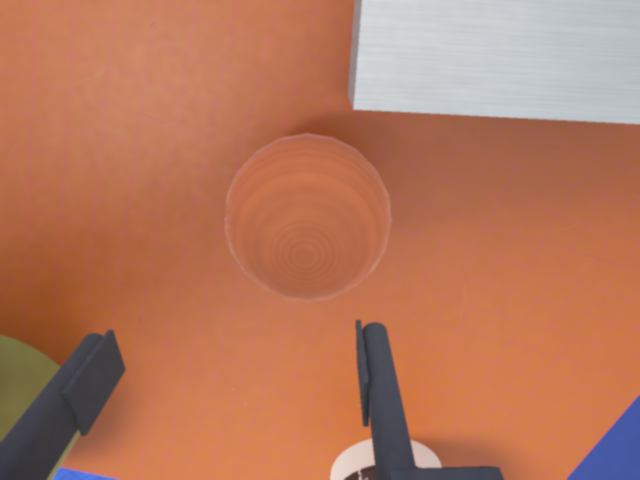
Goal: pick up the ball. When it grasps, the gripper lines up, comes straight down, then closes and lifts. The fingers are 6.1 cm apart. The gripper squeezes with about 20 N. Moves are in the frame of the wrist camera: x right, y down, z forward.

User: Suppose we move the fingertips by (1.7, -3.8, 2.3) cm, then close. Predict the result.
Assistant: It's held firmly, and lifts cleanly.

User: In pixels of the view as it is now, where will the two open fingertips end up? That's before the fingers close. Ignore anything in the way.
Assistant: (207, 210) and (403, 201)

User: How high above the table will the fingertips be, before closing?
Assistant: 3.3 cm

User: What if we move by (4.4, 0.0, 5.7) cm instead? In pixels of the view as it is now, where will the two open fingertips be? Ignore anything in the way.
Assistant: (299, 311) and (455, 305)

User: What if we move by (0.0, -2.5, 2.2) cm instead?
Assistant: (152, 249) and (350, 240)
